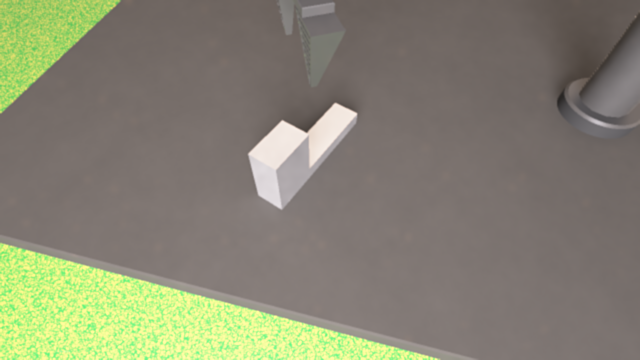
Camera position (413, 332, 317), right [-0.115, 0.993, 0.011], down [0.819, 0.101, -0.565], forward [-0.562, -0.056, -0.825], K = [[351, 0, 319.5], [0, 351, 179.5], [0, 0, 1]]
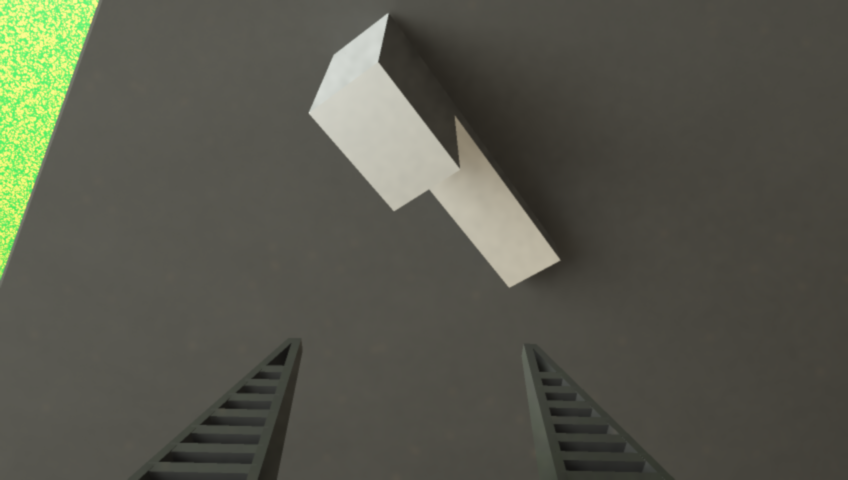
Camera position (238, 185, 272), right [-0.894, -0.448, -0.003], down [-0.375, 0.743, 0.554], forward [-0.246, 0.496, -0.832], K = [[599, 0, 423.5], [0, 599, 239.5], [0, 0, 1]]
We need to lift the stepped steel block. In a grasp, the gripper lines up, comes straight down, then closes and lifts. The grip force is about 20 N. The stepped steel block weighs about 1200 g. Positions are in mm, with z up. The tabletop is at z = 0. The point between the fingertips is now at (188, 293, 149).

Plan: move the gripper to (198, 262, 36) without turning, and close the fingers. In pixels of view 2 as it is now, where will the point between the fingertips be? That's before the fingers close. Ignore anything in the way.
(428, 96)

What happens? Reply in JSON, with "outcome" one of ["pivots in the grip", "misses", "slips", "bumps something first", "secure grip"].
{"outcome": "bumps something first"}

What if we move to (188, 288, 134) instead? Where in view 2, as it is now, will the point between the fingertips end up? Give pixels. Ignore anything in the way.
(417, 302)

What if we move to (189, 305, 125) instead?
(392, 318)
